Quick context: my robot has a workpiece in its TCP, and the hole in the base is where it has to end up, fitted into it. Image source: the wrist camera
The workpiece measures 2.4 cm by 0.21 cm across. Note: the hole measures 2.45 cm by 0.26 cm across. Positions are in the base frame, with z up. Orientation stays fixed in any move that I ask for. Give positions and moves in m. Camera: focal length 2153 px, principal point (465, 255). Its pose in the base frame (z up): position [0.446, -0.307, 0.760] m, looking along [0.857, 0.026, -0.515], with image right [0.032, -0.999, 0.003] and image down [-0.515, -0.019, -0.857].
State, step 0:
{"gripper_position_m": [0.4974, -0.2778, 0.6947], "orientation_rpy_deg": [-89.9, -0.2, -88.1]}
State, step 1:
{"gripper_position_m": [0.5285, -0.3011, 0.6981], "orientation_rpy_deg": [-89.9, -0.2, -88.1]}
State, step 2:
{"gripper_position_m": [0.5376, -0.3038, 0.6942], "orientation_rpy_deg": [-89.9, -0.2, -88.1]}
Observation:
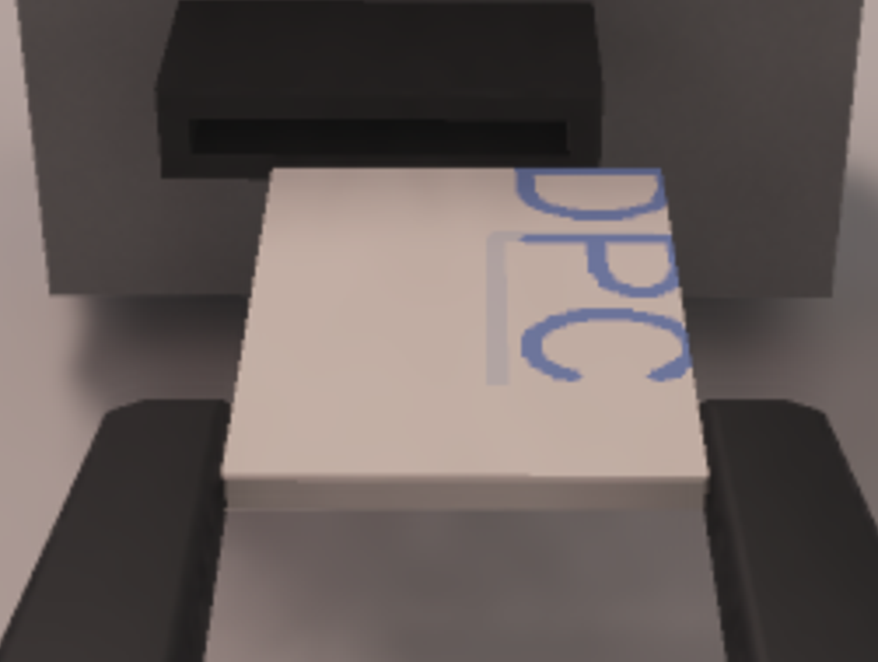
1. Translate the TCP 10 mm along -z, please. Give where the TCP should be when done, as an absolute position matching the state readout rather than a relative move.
[0.5376, -0.3038, 0.6842]
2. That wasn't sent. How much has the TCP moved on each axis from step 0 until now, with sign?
[0.0402, -0.0260, -0.0005]
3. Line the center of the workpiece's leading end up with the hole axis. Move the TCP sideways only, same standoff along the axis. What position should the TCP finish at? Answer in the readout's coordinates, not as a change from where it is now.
[0.5374, -0.2982, 0.6944]
